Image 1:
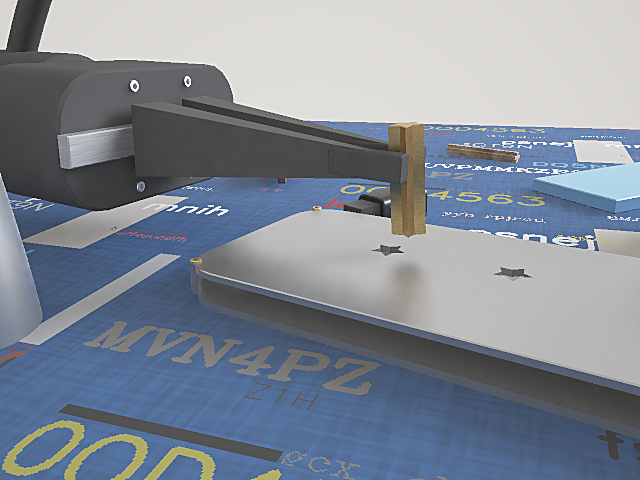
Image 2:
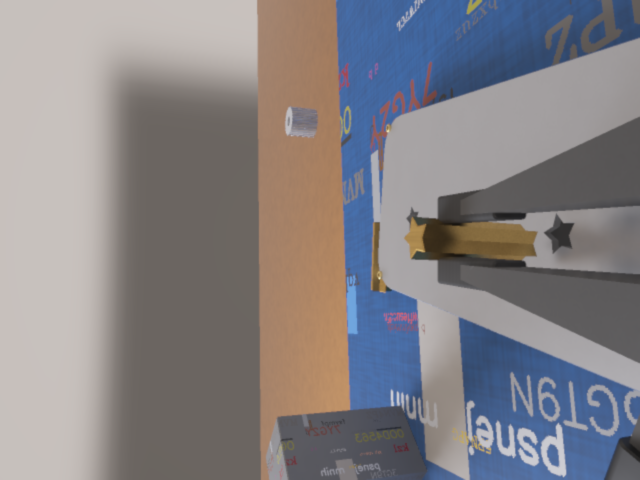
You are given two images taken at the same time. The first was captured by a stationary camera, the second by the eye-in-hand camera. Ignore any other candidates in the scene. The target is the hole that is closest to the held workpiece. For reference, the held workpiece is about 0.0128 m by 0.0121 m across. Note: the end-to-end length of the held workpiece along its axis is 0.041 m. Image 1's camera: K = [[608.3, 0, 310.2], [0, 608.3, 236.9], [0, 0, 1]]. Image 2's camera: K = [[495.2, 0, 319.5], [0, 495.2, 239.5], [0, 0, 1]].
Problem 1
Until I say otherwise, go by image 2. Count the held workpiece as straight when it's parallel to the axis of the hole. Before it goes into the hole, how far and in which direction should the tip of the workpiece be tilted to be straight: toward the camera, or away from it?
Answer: 3° toward the camera
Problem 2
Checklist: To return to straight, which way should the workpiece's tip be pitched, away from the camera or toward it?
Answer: The tip should be pitched 3° toward the camera.
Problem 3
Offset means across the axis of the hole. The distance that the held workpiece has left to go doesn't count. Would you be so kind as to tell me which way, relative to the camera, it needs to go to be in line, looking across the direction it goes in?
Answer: Toward the camera
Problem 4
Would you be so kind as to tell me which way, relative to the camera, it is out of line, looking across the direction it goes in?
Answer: Away from the camera
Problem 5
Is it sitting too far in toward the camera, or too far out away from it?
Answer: Too far out away from it
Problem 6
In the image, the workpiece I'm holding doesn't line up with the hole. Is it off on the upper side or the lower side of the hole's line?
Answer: lower
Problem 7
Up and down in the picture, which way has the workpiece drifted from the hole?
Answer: Down
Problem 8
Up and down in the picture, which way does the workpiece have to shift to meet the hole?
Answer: Up
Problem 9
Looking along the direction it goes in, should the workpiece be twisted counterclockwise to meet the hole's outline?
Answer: No.
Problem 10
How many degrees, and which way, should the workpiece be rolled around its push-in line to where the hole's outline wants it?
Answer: 5° clockwise.
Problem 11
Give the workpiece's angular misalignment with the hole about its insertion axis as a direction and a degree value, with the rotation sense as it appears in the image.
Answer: anticlockwise 5 deg
